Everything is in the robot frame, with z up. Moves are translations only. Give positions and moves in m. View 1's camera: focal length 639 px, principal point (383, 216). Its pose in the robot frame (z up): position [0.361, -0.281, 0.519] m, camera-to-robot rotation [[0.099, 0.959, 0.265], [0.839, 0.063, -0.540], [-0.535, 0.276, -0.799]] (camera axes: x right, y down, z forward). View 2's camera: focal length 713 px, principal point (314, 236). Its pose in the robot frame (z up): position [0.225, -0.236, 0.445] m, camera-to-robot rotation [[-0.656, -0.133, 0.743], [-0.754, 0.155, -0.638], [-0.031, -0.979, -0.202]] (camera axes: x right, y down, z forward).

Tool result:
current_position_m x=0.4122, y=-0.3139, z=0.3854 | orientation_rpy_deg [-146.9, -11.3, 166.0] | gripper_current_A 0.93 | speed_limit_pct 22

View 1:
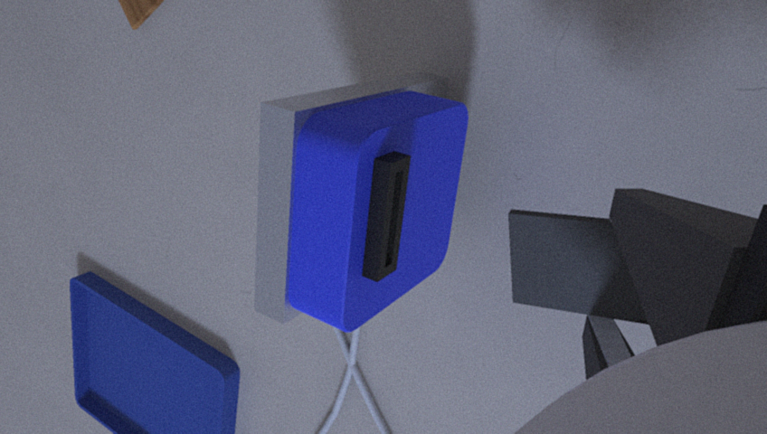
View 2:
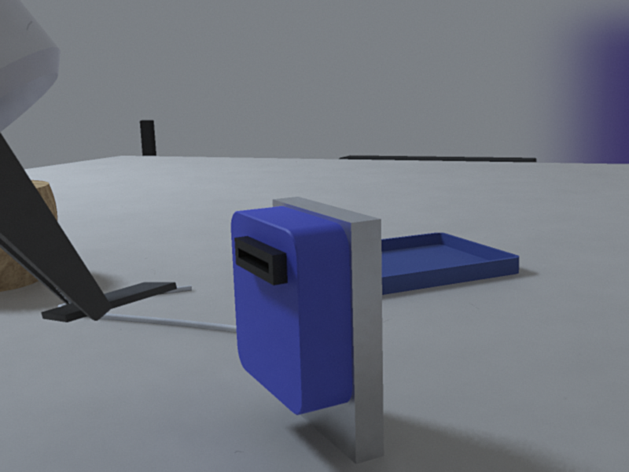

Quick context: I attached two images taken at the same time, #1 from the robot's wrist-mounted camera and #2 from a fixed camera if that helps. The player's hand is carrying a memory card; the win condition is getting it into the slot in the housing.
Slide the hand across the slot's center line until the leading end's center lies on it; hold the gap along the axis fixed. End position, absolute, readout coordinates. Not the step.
x=0.4112, y=-0.3137, z=0.3892
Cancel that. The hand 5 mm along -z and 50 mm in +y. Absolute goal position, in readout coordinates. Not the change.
x=0.4122, y=-0.2639, z=0.3804
